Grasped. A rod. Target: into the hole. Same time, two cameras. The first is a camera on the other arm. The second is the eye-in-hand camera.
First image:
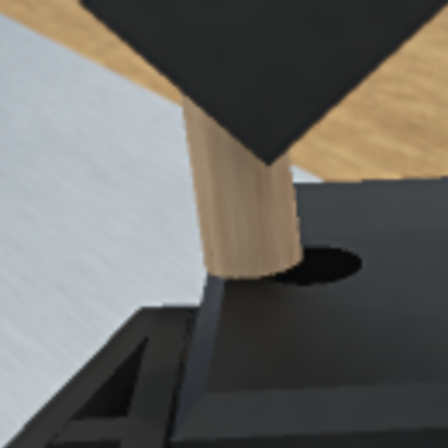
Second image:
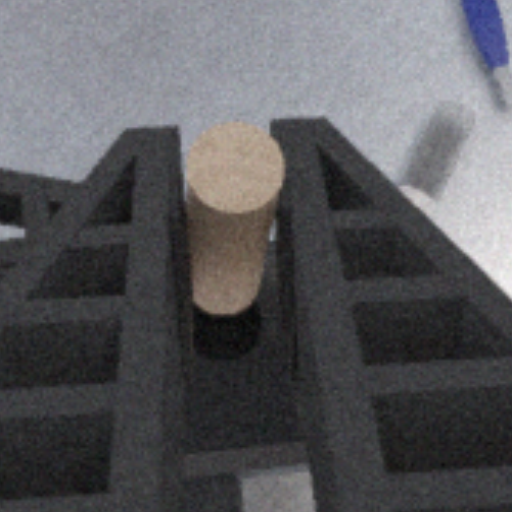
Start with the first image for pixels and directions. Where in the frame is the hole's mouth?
(310, 265)

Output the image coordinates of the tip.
(253, 260)

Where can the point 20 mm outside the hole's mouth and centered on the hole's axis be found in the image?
(295, 11)

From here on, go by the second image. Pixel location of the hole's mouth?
(223, 322)

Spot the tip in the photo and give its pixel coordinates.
(223, 278)

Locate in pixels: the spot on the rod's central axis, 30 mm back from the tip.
(233, 182)

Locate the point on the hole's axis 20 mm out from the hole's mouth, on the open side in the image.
(222, 283)

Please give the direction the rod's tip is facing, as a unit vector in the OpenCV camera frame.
[-0.04, 0.36, 0.93]

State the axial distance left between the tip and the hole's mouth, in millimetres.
0.4 mm

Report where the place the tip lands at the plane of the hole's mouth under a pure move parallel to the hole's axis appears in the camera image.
(223, 279)

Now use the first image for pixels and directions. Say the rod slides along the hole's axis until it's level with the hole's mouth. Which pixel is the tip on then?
(253, 265)

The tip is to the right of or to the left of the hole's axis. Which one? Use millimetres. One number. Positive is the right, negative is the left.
-4.5

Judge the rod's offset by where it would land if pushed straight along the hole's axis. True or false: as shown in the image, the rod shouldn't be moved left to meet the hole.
True

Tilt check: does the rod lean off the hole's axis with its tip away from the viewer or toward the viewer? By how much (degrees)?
Toward, 2°

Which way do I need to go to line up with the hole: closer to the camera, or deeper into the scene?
Closer to the camera.

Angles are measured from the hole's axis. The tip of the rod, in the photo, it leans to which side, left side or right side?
right

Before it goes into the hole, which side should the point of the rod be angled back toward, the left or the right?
It should be angled back toward the left.
